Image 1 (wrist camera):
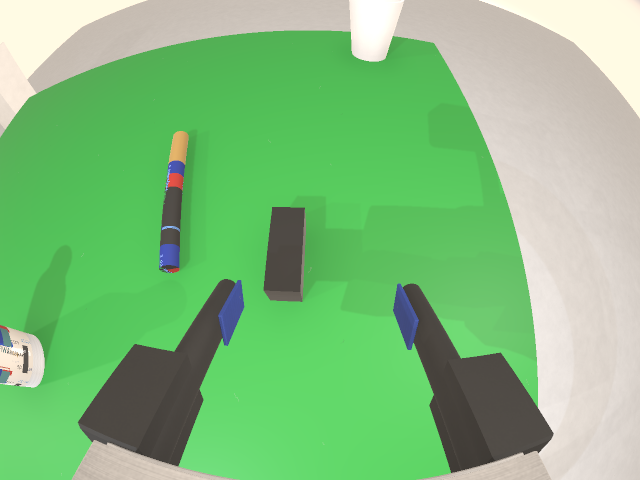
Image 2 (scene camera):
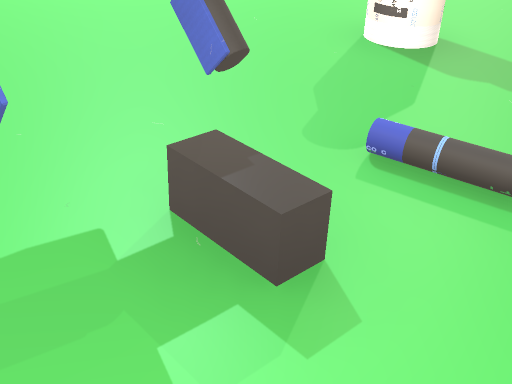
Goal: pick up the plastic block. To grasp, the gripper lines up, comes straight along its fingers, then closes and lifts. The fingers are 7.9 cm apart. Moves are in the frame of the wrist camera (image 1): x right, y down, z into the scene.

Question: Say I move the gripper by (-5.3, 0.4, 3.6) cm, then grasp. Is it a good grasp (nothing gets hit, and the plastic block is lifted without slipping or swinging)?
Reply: No

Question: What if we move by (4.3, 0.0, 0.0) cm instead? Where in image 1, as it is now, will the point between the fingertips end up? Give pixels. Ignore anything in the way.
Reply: (401, 295)

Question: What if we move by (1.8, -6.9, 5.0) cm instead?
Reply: (345, 182)

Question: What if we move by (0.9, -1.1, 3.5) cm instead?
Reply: (332, 267)

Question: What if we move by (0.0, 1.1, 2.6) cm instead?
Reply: (319, 305)

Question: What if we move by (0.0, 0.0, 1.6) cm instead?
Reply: (319, 291)

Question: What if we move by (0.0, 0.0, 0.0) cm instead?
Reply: (318, 295)

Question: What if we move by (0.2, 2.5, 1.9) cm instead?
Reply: (322, 332)
